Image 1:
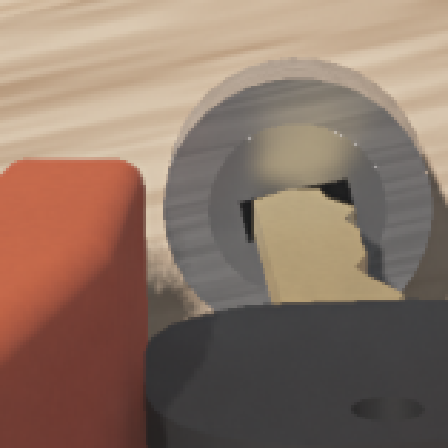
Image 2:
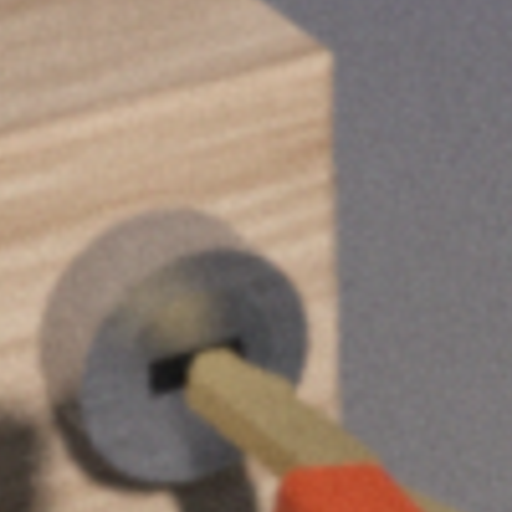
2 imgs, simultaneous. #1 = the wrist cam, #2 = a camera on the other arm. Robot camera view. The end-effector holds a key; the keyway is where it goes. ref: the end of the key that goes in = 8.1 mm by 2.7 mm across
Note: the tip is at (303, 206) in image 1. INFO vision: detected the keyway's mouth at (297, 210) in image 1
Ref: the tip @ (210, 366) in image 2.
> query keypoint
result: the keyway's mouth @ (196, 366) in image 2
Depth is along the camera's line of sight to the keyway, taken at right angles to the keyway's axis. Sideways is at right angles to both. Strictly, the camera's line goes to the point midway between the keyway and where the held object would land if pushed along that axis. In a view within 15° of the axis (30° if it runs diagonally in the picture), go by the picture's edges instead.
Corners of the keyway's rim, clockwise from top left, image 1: (238, 201), (347, 177), (357, 219), (248, 242)
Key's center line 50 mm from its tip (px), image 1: (380, 420)
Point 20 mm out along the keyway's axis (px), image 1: (298, 283)
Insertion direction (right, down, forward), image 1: [-0.03, -0.23, 0.97]
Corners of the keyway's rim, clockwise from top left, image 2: (148, 362), (243, 334), (244, 371), (149, 398)
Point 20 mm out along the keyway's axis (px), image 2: (316, 483)
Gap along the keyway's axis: 1 mm
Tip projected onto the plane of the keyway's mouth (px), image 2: (202, 359)
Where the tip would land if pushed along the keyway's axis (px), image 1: (303, 202)
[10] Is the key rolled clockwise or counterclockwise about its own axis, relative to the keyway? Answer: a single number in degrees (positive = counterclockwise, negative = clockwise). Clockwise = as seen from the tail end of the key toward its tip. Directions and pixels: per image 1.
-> -12.1
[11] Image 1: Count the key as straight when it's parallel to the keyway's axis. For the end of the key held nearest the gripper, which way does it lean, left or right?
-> right
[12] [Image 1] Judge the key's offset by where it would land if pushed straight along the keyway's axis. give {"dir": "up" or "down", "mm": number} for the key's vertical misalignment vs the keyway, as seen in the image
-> {"dir": "up", "mm": 1}
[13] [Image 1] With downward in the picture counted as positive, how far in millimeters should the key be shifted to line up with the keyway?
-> +1 mm
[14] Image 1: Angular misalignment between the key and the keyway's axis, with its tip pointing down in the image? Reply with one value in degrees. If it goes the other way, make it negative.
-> 0.8
